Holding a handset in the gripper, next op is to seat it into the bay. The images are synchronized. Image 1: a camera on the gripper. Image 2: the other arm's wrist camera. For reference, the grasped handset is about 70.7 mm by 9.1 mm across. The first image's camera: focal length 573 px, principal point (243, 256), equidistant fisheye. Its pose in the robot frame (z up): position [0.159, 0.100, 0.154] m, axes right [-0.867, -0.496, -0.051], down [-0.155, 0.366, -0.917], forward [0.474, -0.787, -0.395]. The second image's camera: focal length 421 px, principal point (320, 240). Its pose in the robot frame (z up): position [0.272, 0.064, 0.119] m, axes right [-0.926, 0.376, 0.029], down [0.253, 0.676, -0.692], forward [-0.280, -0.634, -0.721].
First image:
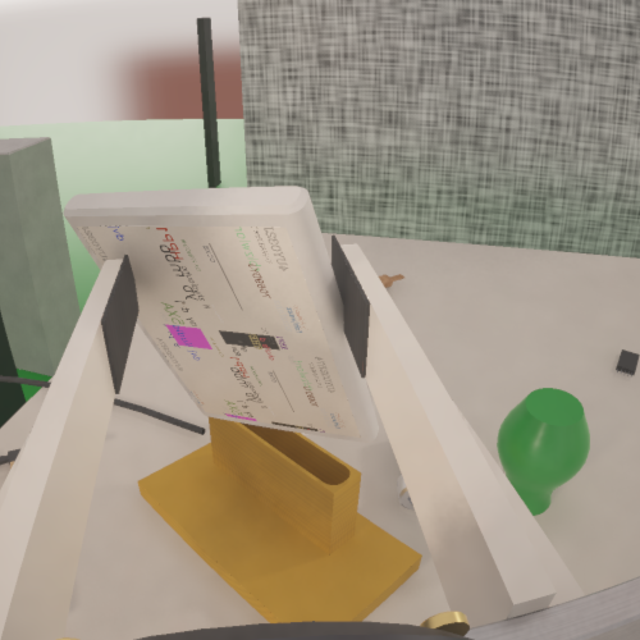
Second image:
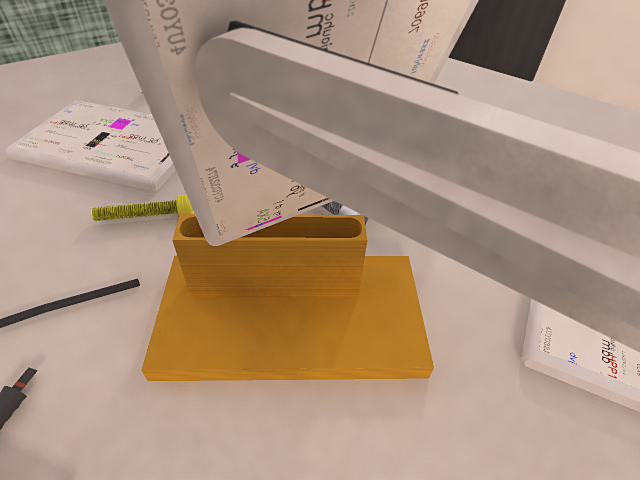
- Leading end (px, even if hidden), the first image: (286, 420)
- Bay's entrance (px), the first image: (277, 435)
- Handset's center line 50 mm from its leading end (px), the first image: (243, 341)
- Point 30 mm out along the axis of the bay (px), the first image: (276, 375)
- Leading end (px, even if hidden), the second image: (297, 203)
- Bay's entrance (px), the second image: (271, 227)
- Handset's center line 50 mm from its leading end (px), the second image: (309, 123)
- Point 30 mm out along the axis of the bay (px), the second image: (267, 166)
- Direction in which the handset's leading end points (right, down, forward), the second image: [-0.11, 0.33, 0.94]
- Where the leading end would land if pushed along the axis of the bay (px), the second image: (298, 236)
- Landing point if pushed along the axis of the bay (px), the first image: (286, 454)

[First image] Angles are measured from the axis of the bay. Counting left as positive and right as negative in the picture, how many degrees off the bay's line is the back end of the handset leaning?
15°

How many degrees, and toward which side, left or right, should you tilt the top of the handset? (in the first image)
15 degrees, right

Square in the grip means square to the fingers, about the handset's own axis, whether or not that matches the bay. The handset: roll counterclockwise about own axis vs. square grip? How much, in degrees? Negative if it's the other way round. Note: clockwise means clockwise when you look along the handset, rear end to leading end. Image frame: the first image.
-25

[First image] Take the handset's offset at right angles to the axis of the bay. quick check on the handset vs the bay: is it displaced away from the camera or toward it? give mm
toward the camera, 11.6 mm

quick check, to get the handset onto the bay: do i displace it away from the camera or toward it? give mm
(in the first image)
away from the camera, 11.6 mm

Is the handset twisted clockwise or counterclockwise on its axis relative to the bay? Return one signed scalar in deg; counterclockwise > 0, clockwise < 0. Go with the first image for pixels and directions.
26

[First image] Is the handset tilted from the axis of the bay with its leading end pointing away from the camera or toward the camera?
Away

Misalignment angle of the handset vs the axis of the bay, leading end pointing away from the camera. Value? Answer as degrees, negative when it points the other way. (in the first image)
20
